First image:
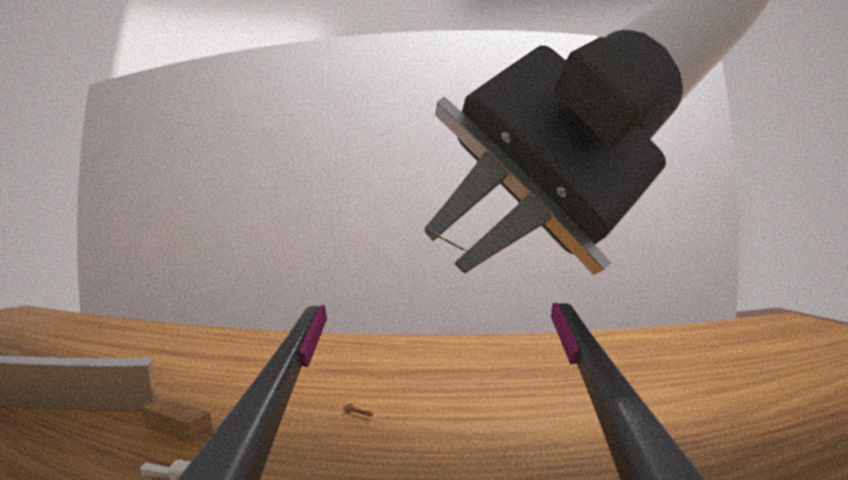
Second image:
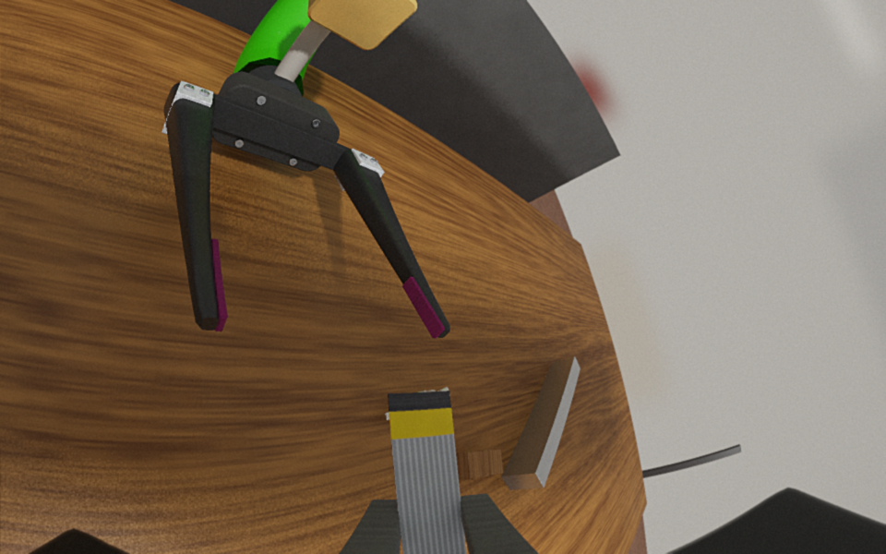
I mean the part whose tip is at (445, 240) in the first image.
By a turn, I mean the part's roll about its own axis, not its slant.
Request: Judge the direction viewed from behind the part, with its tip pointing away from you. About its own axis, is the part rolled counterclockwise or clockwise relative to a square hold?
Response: Clockwise
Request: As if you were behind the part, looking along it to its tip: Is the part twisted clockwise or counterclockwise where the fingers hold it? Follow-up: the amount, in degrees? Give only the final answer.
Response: Clockwise, 18.4 deg
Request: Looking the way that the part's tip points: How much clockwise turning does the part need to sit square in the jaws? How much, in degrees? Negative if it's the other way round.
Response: -18.4
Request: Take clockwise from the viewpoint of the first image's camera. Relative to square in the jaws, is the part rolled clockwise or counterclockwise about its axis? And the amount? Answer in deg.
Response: Counterclockwise, 18.4 deg
